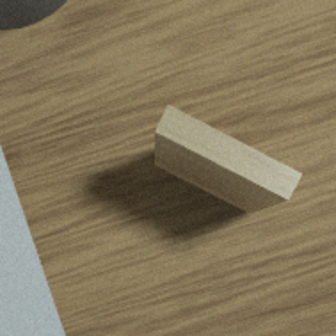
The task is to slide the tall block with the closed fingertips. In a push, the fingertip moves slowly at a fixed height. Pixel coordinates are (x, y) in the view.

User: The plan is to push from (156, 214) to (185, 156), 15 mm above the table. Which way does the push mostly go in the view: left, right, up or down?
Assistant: up

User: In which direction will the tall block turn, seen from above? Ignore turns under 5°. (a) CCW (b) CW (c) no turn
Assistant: b
